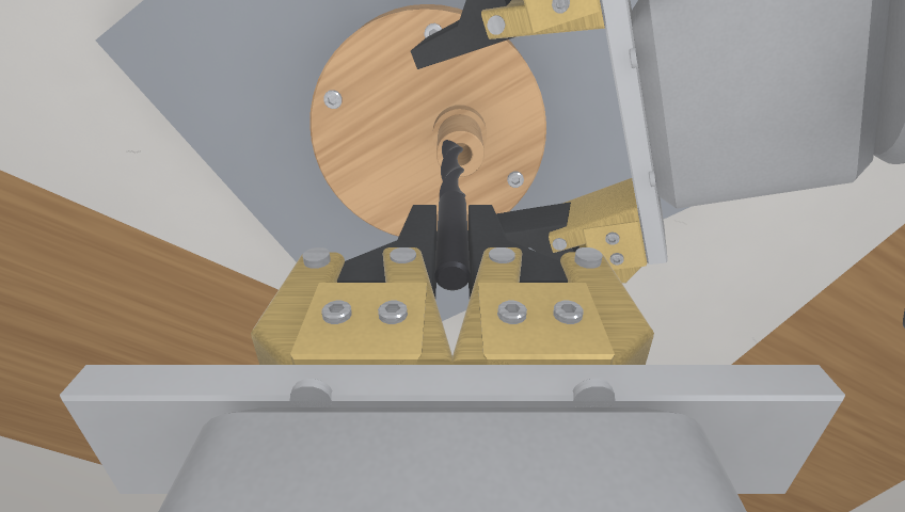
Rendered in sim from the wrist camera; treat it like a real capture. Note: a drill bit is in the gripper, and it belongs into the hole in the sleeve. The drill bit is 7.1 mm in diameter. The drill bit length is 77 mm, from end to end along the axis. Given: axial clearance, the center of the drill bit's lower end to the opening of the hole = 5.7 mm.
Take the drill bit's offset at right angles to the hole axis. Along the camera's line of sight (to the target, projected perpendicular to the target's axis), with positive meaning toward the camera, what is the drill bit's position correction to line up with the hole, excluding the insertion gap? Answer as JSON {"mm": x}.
{"mm": -5}
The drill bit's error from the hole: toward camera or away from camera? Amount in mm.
Toward camera, 5 mm.
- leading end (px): [452, 146]
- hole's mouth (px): [460, 155]
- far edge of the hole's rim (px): [460, 166]
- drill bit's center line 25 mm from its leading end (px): [452, 175]
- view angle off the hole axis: 20°
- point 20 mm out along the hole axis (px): [461, 177]
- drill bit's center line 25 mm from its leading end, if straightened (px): [452, 175]
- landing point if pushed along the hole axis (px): [452, 140]
